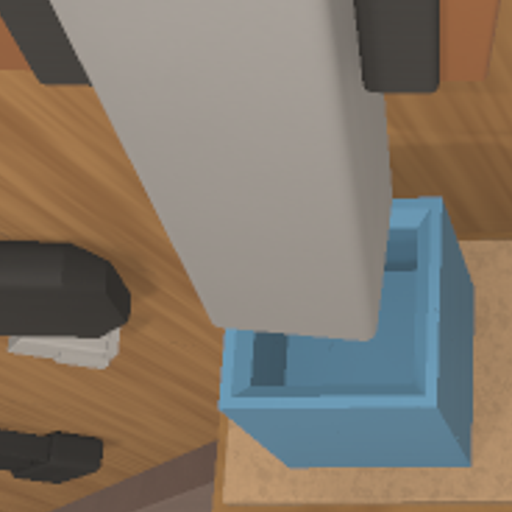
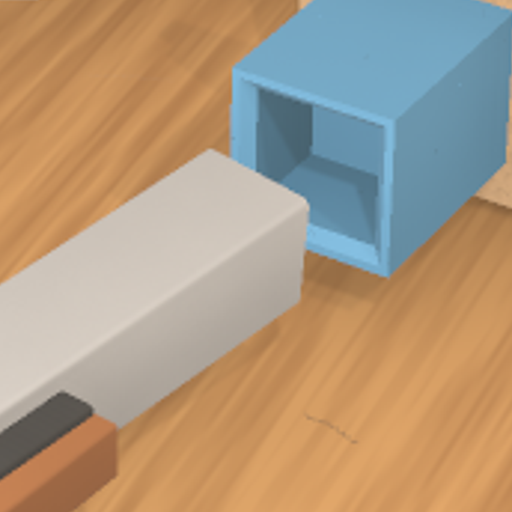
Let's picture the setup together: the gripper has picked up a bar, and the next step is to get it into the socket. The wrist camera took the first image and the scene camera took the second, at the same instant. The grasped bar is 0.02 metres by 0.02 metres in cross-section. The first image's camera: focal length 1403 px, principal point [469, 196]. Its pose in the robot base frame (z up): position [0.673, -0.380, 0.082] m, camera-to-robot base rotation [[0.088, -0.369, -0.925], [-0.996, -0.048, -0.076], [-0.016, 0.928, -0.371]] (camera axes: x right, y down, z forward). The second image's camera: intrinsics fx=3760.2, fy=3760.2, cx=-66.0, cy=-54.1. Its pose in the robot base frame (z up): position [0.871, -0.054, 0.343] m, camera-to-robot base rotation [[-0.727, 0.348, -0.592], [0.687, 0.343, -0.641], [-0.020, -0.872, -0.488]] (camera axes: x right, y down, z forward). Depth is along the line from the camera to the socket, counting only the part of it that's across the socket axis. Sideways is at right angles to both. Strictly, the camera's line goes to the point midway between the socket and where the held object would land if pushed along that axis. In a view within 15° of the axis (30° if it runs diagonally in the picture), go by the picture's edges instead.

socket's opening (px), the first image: [332, 301]
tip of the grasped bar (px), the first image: [303, 255]
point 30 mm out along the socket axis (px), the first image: [278, 220]
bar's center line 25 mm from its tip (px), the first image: [281, 174]
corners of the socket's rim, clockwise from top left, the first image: [258, 226], [415, 222], [410, 380], [246, 382]
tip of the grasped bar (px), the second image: [252, 226]
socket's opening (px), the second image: [309, 172]
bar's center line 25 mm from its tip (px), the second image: [147, 297]
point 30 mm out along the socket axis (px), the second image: [209, 263]
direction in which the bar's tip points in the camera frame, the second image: [0.68, -0.38, 0.63]
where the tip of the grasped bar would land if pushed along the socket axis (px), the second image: [310, 174]
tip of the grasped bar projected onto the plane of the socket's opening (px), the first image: [332, 299]
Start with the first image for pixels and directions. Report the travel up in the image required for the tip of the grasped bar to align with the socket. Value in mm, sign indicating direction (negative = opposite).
-0.3
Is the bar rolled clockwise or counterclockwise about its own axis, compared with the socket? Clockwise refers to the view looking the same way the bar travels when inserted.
clockwise
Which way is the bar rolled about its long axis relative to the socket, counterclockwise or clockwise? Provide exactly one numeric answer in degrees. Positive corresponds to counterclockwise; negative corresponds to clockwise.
-4
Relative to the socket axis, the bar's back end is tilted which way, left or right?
right
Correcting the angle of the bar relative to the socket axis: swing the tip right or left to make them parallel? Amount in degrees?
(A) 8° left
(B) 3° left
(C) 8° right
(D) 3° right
C
